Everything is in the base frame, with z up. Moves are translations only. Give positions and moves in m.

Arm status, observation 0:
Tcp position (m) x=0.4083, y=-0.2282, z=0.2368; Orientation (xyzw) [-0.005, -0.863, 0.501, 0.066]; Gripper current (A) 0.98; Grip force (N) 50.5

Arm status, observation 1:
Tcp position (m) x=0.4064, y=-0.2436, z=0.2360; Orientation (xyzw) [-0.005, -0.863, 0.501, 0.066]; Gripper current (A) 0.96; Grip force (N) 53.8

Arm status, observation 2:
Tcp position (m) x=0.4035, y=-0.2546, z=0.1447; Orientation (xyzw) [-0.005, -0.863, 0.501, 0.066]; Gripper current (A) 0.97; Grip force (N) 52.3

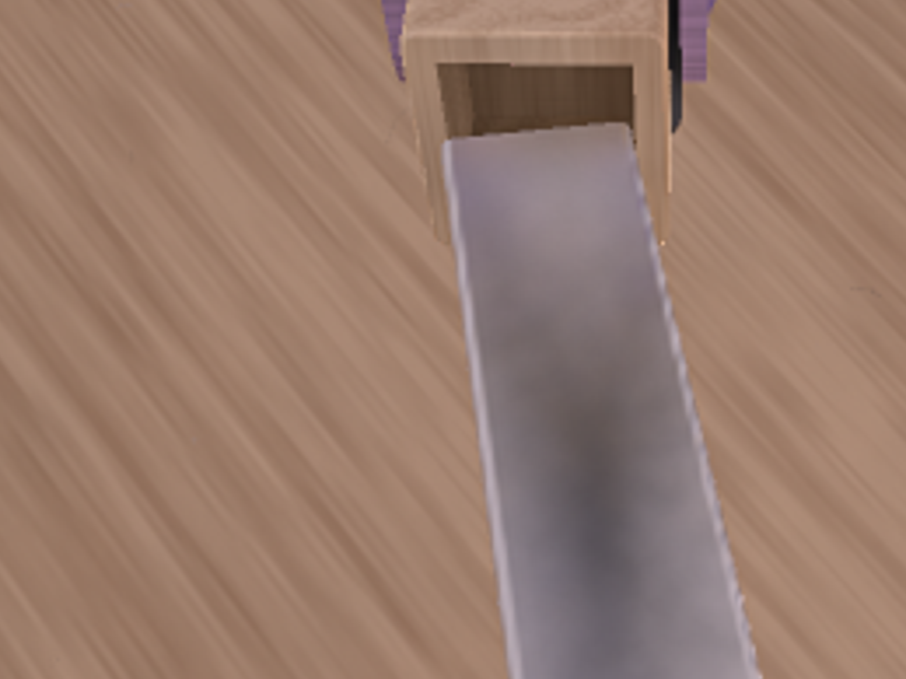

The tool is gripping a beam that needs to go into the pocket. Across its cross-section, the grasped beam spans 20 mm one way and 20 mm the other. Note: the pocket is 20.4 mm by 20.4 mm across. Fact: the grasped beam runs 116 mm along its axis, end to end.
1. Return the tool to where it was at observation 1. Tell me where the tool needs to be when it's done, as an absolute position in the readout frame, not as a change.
x=0.4064, y=-0.2436, z=0.2360
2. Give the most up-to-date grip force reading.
52.3 N
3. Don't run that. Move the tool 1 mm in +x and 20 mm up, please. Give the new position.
x=0.4045, y=-0.2546, z=0.1647
